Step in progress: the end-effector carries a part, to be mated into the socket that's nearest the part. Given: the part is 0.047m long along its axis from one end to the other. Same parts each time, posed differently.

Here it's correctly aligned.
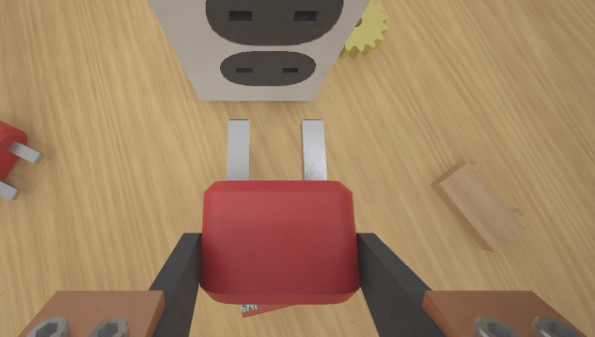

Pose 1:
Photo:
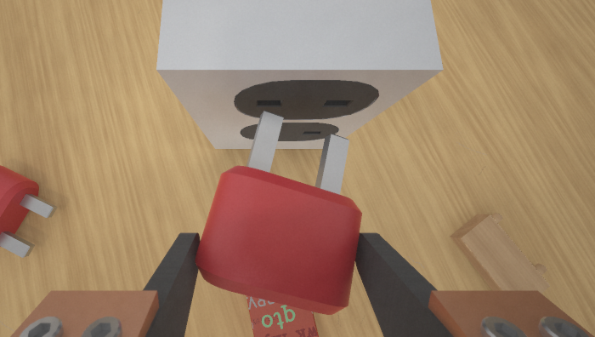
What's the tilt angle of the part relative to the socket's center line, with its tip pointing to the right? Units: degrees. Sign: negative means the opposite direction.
14
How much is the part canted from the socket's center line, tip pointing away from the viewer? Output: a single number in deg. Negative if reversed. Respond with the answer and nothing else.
6
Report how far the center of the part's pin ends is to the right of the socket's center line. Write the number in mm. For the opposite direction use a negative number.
0.4
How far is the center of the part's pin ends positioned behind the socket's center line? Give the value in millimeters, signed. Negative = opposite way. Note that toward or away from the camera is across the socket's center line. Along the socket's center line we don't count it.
-2.2
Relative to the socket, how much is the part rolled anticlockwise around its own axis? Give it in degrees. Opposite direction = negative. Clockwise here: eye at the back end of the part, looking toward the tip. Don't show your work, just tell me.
-12
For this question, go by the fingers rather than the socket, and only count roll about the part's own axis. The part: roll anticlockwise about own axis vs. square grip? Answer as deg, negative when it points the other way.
-13
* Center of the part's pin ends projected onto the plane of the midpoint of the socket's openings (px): (304, 101)
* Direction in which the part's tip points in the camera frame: [0.26, -0.92, 0.28]
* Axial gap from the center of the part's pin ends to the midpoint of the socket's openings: 8.1 mm
